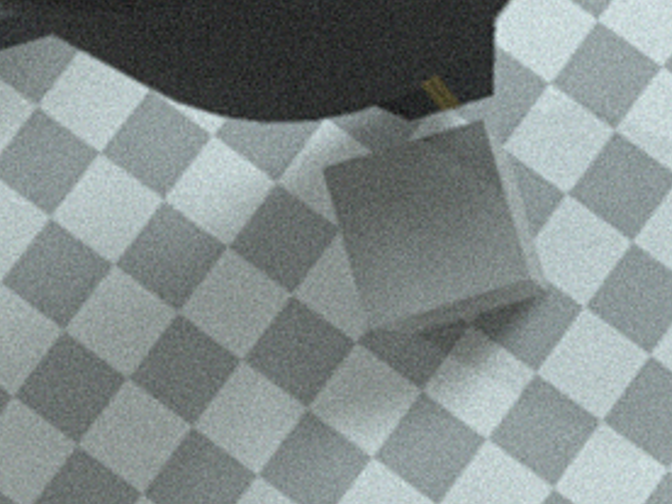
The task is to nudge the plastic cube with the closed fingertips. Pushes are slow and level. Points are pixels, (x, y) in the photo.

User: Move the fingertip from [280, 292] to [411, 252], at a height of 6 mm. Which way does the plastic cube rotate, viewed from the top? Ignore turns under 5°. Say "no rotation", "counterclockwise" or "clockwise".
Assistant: no rotation

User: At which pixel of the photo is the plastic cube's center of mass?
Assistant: [444, 234]
